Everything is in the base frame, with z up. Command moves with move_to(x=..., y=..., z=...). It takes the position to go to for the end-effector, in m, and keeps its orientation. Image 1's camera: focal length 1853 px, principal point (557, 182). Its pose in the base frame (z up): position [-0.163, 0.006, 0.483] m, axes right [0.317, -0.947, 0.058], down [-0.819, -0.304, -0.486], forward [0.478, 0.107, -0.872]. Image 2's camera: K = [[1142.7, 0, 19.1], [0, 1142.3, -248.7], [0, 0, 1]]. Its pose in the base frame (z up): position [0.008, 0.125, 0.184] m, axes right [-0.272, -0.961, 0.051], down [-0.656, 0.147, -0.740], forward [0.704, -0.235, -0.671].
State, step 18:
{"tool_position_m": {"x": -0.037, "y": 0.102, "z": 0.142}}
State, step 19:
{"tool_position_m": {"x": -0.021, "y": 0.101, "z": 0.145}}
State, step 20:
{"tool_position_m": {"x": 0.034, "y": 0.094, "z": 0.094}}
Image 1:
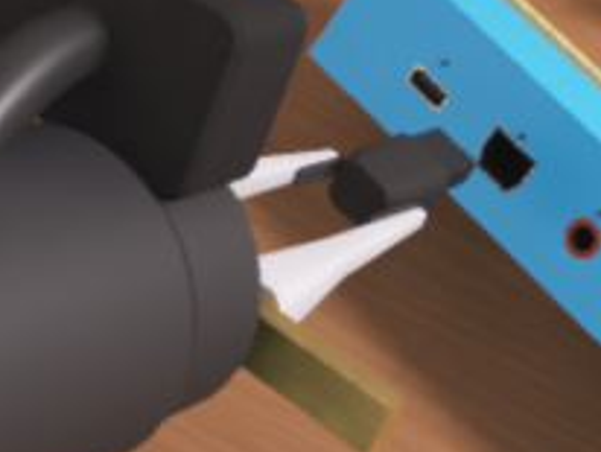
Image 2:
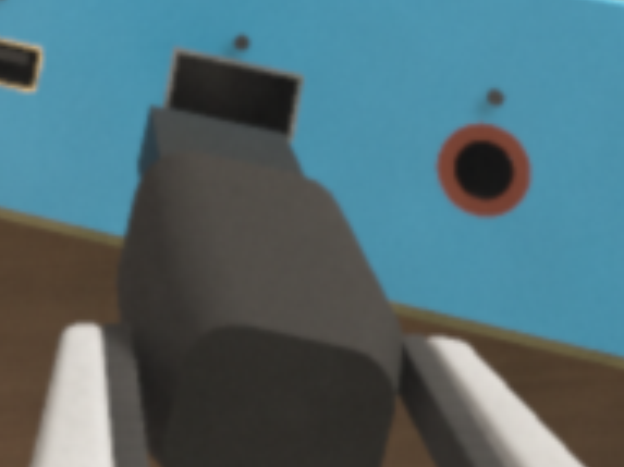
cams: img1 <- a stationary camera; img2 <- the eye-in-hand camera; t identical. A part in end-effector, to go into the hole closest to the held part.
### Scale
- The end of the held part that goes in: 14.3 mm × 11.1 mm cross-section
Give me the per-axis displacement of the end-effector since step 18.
{"x": 0.071, "y": -0.008, "z": -0.048}
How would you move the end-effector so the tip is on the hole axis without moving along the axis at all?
move_to(x=0.034, y=0.090, z=0.096)
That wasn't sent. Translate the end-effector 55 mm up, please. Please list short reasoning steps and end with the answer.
Now at {"x": 0.034, "y": 0.094, "z": 0.094}
Move by {"x": 0.000, "y": 0.000, "z": 0.055}
x: 0.034 + 0.000 = 0.034
y: 0.094 + 0.000 = 0.094
z: 0.094 + 0.055 = 0.149
Answer: move_to(x=0.034, y=0.094, z=0.149)
